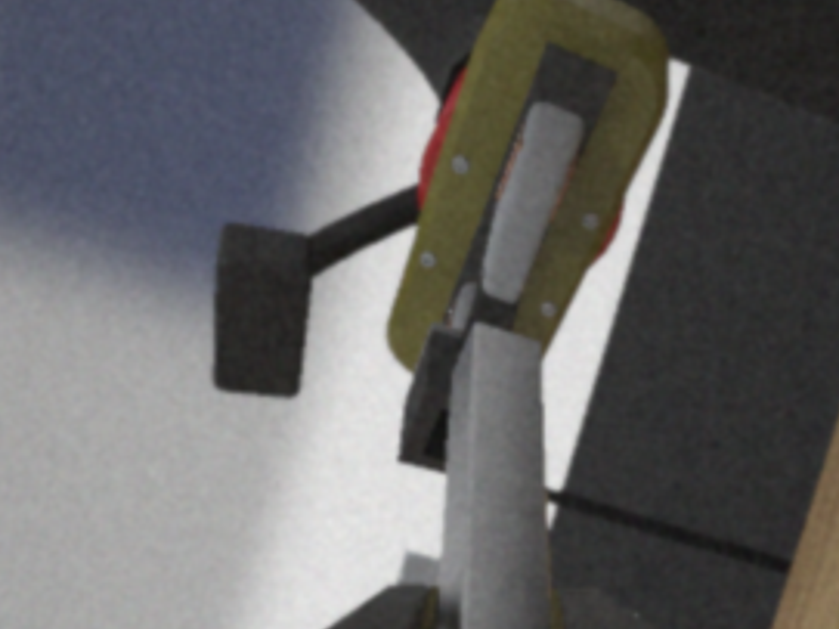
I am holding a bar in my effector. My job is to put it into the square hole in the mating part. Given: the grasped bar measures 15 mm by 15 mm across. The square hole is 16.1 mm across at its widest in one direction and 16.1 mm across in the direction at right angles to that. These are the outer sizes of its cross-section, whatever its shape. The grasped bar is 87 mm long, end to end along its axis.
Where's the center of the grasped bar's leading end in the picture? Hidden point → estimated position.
(496, 360)
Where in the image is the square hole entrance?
(463, 440)
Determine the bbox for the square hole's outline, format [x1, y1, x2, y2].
[421, 408, 506, 471]
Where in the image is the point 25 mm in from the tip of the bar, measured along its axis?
(495, 442)
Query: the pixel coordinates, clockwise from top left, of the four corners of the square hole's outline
(441, 408), (506, 426), (484, 471), (421, 454)
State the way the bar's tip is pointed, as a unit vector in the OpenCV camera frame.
[0.01, -0.75, 0.66]
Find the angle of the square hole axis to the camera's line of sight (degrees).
44 deg
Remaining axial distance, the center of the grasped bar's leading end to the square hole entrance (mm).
8 mm
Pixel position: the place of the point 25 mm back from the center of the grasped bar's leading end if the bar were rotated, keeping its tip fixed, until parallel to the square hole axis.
(495, 442)
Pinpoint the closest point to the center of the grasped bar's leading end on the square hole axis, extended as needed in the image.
(462, 464)
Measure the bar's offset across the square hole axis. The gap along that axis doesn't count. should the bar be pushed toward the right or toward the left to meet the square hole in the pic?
toward the left
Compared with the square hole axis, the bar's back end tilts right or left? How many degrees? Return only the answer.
0 deg
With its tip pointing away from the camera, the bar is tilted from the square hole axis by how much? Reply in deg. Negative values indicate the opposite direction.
0
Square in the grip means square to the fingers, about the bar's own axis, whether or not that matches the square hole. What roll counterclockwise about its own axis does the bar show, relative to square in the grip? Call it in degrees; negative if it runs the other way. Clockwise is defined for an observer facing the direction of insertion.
-20
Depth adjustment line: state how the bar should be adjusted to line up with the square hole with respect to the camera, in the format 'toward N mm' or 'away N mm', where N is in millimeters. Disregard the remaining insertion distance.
away 31 mm
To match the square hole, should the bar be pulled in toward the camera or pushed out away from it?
Pushed out
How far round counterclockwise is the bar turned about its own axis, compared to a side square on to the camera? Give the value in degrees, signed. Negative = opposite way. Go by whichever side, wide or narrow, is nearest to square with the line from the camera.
-20
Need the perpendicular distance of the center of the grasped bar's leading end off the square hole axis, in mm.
32 mm
